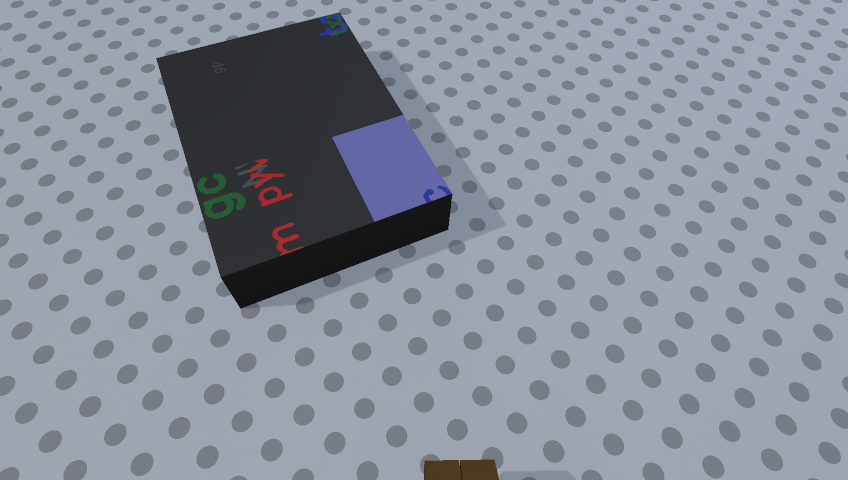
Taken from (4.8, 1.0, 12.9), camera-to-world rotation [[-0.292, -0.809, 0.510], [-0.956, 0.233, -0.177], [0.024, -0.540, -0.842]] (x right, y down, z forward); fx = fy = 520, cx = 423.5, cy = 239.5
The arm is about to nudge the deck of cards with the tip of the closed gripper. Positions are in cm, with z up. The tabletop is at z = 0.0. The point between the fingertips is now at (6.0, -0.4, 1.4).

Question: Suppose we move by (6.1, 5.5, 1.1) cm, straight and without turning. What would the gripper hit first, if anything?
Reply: Nothing

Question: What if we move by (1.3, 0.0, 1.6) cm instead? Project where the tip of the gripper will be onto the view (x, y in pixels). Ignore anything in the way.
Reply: (441, 395)

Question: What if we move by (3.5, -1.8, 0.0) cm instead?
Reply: (480, 306)
